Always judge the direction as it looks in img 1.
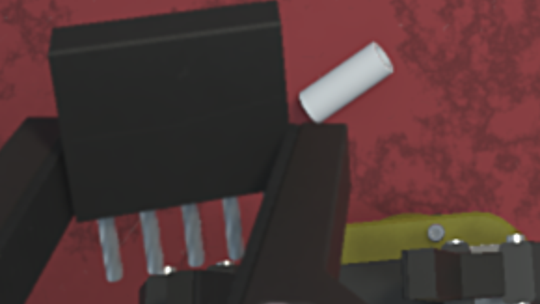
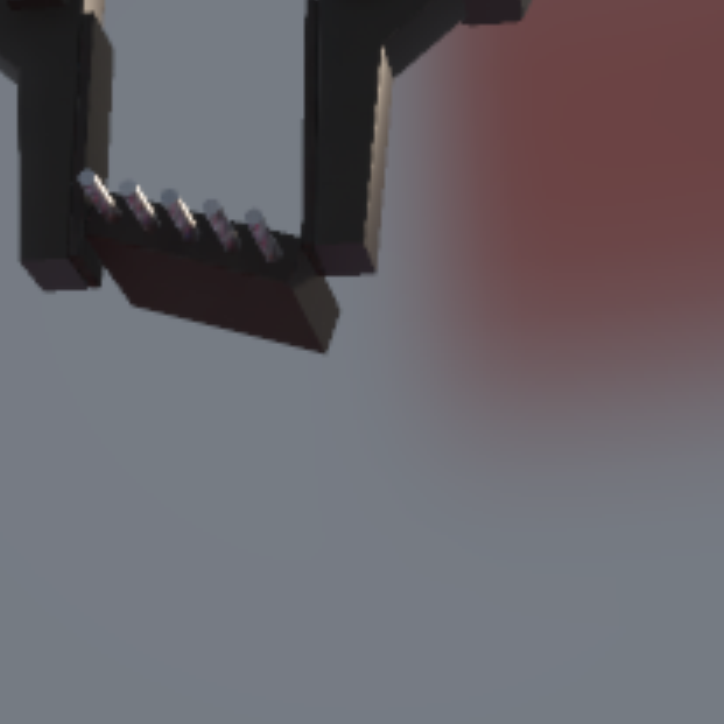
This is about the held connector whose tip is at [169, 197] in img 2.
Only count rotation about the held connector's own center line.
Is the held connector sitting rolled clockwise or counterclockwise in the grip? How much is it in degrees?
17 deg counterclockwise
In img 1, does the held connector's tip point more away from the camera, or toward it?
Away
